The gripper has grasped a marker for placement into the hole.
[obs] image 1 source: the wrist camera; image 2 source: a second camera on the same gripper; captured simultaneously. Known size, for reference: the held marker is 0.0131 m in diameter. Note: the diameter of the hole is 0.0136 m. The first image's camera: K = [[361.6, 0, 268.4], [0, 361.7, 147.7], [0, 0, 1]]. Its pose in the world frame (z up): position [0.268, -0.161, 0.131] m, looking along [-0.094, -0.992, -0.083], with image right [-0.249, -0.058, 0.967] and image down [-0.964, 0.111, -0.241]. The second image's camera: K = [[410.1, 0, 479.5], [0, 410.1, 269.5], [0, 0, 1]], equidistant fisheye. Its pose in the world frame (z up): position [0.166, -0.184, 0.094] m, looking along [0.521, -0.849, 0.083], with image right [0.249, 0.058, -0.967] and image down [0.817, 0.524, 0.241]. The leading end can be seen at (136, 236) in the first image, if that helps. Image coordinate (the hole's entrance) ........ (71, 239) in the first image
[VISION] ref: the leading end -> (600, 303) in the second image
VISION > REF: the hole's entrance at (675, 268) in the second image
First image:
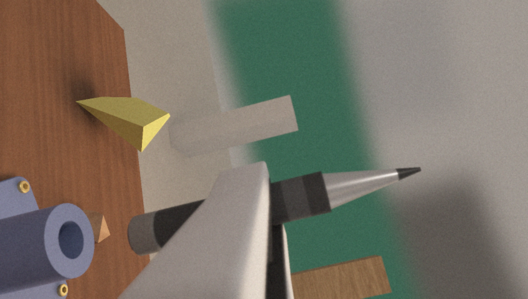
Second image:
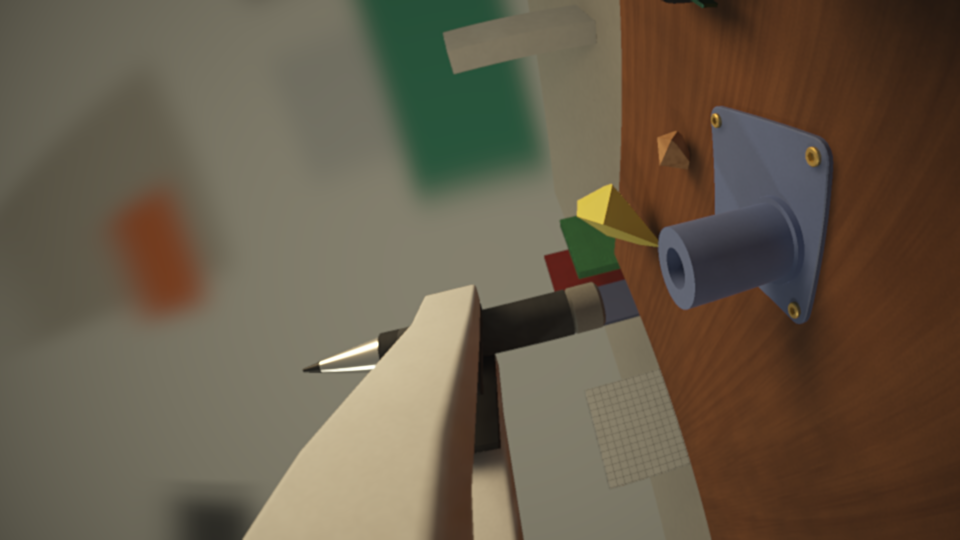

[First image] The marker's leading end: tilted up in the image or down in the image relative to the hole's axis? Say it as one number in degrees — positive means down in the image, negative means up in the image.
0
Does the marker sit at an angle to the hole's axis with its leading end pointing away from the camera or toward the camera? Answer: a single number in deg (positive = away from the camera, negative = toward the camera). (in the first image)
0
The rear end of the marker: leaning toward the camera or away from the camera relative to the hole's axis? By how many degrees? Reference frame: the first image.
0°
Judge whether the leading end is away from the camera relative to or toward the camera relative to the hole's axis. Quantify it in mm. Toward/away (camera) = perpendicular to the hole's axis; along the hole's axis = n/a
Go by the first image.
toward, 8 mm
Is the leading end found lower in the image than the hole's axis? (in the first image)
yes
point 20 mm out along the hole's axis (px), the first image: (123, 227)
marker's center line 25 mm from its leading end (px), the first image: (209, 218)
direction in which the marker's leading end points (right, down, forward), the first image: [-0.97, 0.24, 0.08]
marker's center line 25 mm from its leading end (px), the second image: (514, 325)
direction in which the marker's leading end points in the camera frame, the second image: [0.97, -0.24, -0.08]
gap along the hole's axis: 28 mm
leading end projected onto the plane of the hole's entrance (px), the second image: (688, 279)
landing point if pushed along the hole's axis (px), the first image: (57, 254)
